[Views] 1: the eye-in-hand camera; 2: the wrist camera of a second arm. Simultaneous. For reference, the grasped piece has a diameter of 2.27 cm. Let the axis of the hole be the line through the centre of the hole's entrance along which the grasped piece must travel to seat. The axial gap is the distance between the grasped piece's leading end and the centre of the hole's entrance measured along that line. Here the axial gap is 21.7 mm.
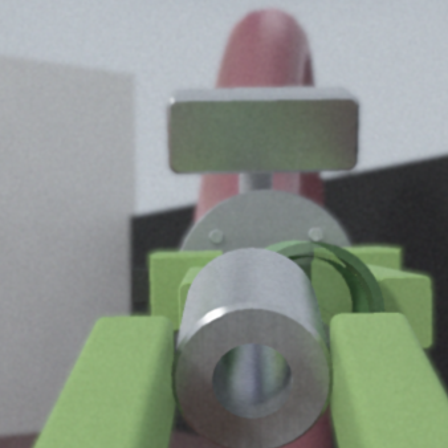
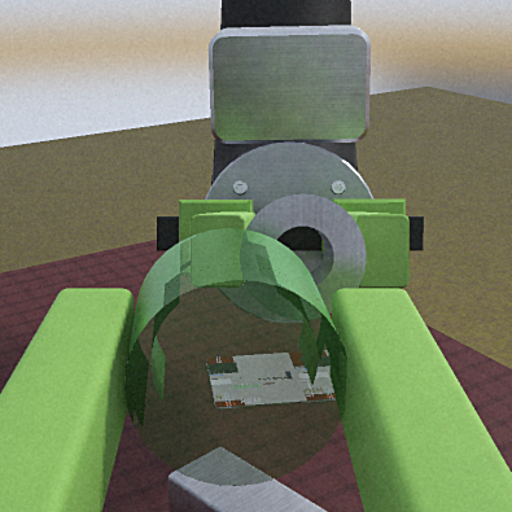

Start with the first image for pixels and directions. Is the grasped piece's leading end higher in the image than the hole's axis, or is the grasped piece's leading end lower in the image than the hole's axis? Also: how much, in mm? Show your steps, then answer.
Leading end at (251, 312), hole at (313, 314)
Gap along the axis ≈ 21.7 mm
Pushed straight in, it lands at (240, 302)
Its miss has a component of 13.4 px up in the image
Scale that way ≈ 5.08 px/mm
Offset = 13.4 / 5.08 = 2.6 mm
Final answer: 2.6 mm higher
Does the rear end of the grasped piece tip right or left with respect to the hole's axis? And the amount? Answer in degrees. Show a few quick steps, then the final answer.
Leading end at (251, 312)
20 mm back along its center line: (252, 356)
If it were straight, that would be at (265, 324)
The difference has a component of 12.7 px left
At about 6.68 px/mm, that's 12.7 / 6.68 = 1.9 mm
Its rear end leans asin(1.9 / 20) = 5° that way, so its leading end points right
Final answer: 5 deg left
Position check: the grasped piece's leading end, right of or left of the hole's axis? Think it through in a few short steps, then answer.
Leading end at (251, 312), hole at (313, 314)
Gap along the axis ≈ 21.7 mm
Pushed straight in, it lands at (240, 302)
Its miss has a component of 73.0 px left
Scale that way ≈ 5.04 px/mm
Offset = 73.0 / 5.04 = 14.5 mm
Final answer: left
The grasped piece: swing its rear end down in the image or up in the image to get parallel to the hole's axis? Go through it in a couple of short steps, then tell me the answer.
Leading end at (251, 312)
20 mm back along its center line: (252, 356)
If it were straight, that would be at (265, 324)
The difference has a component of 32.4 px down in the image
At about 6.7 px/mm, that's 32.4 / 6.7 = 4.8 mm
Its rear end leans asin(4.8 / 20) = 14° that way, so its leading end points up in the image
Final answer: up
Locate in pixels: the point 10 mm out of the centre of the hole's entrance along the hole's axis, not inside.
(322, 319)
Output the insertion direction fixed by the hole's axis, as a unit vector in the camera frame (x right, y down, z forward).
[-0.12, -0.03, 0.99]
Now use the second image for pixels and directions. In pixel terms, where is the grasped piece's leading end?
(302, 257)
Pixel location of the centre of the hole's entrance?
(228, 318)
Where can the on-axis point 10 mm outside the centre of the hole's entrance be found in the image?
(225, 296)
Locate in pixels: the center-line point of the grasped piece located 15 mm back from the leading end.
(300, 252)
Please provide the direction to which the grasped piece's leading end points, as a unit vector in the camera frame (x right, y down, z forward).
[-0.05, 0.04, -1.00]
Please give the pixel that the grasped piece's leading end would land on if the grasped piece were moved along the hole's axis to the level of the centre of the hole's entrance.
(321, 298)
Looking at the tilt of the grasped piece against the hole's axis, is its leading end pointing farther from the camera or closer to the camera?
closer
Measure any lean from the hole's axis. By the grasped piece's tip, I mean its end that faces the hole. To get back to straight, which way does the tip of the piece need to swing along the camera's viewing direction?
Away from the camera
